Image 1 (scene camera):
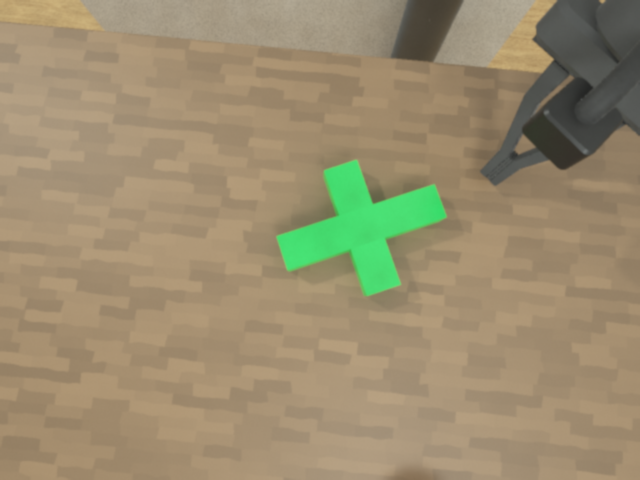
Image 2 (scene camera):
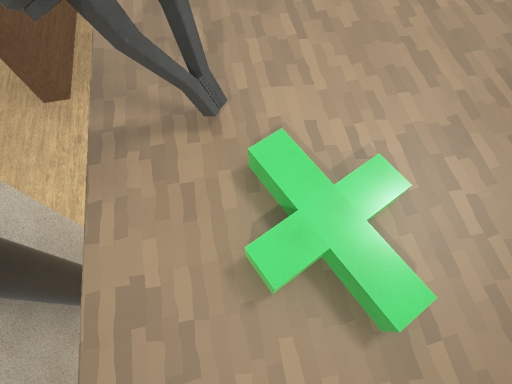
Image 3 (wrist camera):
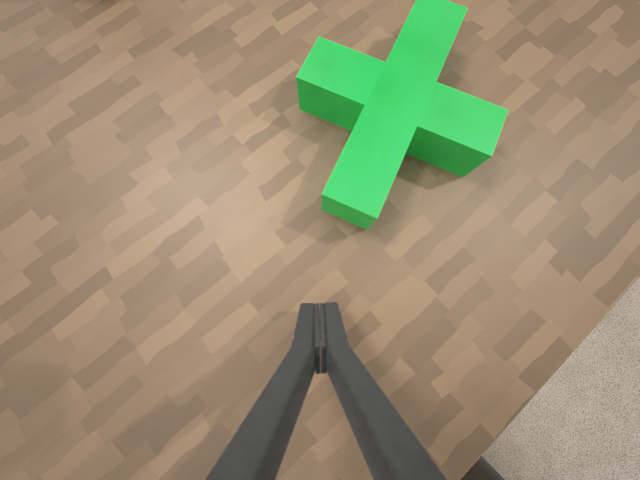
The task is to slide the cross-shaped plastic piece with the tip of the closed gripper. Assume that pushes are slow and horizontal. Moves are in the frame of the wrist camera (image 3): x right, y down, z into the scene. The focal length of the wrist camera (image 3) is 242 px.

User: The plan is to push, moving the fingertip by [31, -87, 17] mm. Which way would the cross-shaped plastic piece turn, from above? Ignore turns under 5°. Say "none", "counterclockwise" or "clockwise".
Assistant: none
